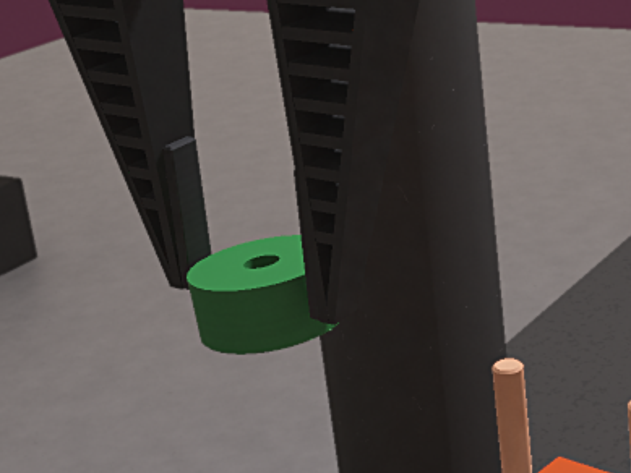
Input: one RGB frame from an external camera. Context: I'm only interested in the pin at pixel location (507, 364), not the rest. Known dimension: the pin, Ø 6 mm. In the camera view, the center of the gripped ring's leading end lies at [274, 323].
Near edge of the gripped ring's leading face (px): [271, 352]
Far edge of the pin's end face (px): [505, 359]
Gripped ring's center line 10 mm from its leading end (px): [264, 275]
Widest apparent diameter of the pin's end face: 25 px
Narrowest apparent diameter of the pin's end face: 11 px
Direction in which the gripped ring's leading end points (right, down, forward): [0.15, 0.95, 0.28]
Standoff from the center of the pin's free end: 11.1 mm
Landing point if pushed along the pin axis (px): [281, 374]
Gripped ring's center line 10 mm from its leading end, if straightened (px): [267, 276]
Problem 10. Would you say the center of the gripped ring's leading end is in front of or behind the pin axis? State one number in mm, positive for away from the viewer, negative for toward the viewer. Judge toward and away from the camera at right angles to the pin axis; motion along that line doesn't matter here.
+8.4
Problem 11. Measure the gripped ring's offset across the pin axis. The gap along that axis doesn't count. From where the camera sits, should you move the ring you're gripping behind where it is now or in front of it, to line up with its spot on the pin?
In front
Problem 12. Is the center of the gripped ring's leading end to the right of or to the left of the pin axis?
Left
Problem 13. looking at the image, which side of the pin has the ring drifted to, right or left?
left
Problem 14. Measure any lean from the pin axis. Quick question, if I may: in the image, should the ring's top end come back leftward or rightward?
It should come back 3° rightward.
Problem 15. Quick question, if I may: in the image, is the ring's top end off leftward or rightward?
It is off 3° leftward.
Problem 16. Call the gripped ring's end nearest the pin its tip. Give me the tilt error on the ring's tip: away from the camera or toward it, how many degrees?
Toward the camera, 3°
